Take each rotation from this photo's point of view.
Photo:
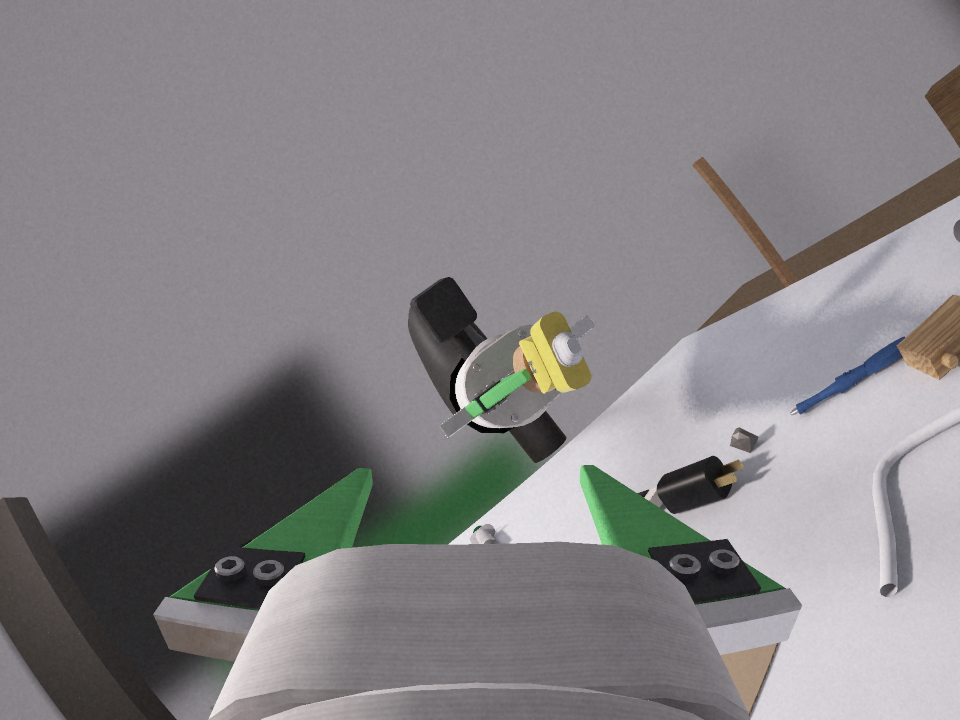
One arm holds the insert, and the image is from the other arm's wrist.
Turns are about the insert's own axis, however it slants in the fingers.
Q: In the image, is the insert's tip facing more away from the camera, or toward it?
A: Toward
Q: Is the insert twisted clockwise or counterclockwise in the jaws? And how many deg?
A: Clockwise, 12°
